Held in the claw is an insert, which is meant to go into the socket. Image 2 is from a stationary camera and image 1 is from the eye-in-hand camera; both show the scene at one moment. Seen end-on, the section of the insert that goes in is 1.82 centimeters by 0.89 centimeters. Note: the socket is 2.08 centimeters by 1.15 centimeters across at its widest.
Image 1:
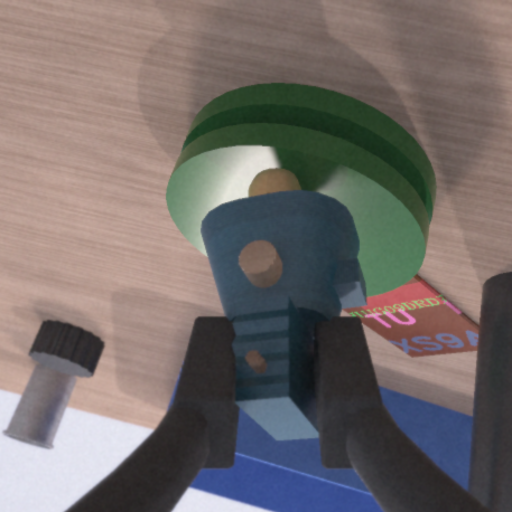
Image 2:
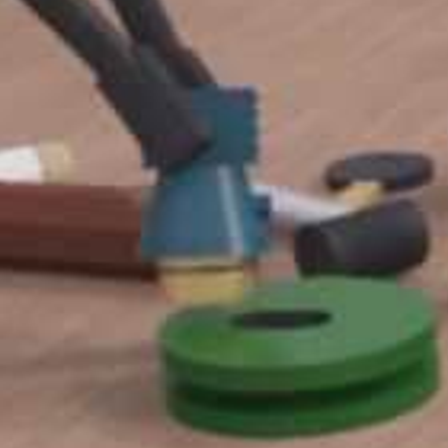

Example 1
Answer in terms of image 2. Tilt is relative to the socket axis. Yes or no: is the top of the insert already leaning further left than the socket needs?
no

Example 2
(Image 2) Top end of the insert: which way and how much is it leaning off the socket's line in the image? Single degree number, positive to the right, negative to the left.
3°

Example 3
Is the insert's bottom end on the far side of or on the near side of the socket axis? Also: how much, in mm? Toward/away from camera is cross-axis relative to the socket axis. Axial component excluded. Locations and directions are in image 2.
5 mm to the far side

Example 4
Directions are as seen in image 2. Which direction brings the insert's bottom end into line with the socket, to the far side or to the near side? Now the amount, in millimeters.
5 mm to the near side

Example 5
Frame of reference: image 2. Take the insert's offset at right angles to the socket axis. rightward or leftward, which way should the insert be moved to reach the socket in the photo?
rightward

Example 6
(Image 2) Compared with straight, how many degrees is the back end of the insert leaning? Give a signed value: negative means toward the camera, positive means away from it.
+14°

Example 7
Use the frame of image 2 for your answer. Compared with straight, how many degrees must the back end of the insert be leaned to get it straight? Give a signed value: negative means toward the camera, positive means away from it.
-14°

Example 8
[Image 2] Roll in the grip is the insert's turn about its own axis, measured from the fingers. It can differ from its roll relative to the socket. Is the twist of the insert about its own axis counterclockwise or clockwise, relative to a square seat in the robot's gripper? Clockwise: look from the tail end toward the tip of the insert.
Counterclockwise

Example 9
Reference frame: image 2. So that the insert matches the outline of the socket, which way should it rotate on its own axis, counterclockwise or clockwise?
Clockwise

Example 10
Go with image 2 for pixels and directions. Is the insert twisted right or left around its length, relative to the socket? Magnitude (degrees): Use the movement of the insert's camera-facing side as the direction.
9 deg right
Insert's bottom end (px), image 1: (281, 196)
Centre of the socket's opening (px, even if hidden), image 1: (292, 227)
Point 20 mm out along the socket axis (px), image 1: (267, 314)
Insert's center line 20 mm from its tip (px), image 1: (281, 295)
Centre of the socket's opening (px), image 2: (280, 319)
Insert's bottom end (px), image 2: (206, 303)
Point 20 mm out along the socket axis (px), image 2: (271, 220)
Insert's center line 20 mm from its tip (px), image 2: (202, 200)
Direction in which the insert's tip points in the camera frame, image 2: [0.04, 0.99, 0.12]
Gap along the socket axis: 3 mm
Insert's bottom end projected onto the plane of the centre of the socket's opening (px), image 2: (208, 319)
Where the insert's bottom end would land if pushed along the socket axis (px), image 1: (286, 182)
